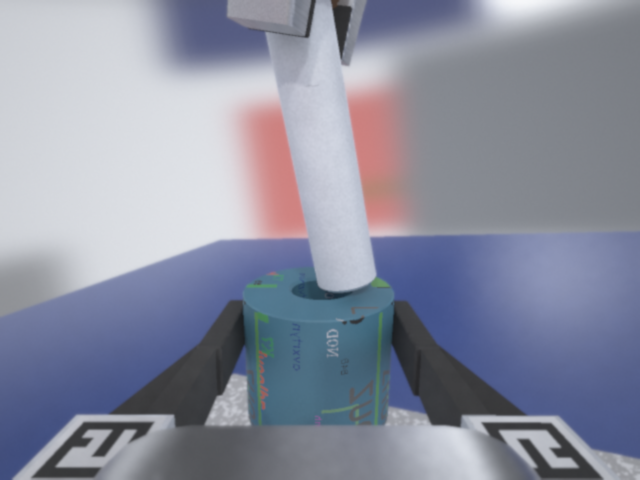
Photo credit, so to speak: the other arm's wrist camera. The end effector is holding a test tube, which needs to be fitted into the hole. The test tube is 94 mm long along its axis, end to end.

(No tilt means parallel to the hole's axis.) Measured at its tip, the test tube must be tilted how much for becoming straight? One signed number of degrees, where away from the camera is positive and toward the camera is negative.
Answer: -1.7°
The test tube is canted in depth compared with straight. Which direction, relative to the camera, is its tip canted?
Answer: Away from the camera
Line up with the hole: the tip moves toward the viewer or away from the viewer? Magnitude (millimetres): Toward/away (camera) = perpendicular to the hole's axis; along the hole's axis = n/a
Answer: Away, 1.9 mm
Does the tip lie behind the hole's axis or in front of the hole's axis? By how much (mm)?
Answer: In front, 1.9 mm
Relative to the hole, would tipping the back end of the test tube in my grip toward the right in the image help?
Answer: Yes
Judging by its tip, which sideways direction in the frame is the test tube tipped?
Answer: Right
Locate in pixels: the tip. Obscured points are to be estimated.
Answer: (347, 281)
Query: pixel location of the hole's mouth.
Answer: (321, 287)
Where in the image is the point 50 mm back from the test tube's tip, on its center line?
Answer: (317, 124)
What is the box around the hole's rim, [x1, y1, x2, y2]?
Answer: [291, 277, 351, 298]
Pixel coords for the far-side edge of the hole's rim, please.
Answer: (322, 277)
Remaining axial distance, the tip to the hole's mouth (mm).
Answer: 3.0 mm
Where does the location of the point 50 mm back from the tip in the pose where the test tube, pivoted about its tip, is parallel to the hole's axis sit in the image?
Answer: (350, 121)
